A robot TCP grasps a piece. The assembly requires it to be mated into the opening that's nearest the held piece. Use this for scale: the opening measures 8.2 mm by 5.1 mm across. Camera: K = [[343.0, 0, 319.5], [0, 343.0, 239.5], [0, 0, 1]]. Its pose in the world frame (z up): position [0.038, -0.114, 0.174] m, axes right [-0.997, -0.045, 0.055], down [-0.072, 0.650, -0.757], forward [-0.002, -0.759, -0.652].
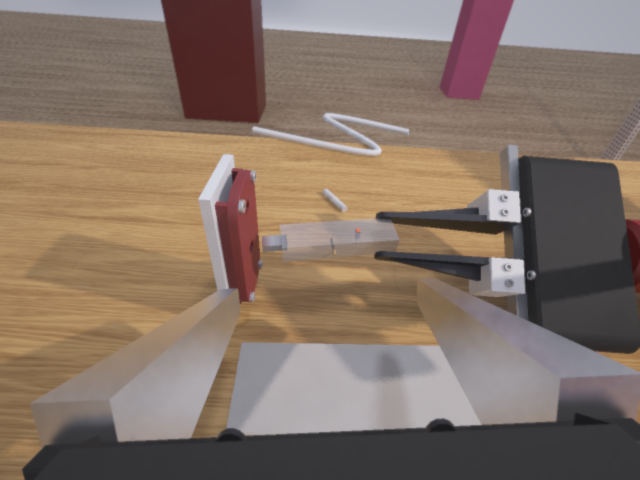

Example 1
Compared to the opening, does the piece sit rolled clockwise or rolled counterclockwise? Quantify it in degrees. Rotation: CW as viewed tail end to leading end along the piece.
Can't tell exactly from this view: somewhere between 8 degrees clockwise and 25 degrees counterclockwise. I'd look again from closer, or from another side.
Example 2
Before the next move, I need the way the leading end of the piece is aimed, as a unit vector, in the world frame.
[0.98, 0.20, -0.01]
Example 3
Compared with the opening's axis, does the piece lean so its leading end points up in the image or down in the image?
down
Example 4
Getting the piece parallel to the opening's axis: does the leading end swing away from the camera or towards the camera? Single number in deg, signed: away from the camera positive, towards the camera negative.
8
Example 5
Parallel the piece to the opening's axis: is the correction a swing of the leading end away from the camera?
yes
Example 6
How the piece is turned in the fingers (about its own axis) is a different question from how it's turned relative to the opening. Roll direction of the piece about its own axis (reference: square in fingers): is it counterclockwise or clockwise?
clockwise
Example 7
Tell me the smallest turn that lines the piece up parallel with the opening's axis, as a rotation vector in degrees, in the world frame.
[0, -1, -12]
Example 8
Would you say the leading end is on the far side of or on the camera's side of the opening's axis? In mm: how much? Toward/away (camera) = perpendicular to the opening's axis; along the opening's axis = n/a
Hard to tell from this view: somewhere between 7 mm to the camera's side and 5 mm to the far side. A closer look or another angle would help.
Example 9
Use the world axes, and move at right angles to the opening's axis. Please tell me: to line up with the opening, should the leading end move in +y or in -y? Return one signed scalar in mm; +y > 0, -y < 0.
1
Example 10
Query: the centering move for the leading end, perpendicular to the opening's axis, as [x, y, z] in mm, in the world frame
[0.0, 1.1, -1.5]
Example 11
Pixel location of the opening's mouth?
[251, 246]
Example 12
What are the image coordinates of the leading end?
[262, 244]
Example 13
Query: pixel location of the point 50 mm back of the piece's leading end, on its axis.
[355, 237]
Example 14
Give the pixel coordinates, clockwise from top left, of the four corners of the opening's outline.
[252, 238], [253, 245], [250, 255], [249, 248]
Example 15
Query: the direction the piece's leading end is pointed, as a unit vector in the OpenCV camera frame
[-0.99, 0.07, -0.15]
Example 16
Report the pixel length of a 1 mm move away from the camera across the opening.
0.4
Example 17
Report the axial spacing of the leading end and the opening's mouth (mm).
6 mm
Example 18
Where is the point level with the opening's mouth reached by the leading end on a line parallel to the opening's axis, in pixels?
[251, 243]
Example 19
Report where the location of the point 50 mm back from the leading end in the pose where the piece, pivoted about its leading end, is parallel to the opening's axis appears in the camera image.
[357, 250]
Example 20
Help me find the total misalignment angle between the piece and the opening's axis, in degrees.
12 degrees
